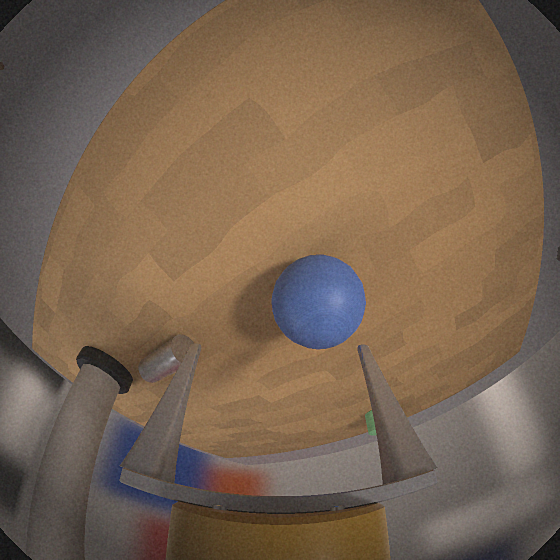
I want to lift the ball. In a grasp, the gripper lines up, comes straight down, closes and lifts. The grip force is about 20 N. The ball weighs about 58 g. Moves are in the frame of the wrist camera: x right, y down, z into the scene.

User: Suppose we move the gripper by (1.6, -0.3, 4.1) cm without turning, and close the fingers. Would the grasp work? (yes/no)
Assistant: no

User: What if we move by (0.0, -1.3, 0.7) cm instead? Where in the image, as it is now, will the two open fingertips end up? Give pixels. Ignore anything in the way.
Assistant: (204, 319) and (355, 320)

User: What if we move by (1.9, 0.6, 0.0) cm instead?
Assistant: (237, 358) and (389, 354)

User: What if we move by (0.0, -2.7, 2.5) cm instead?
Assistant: (213, 291) and (345, 291)

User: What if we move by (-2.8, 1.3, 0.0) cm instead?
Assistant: (155, 364) and (301, 374)
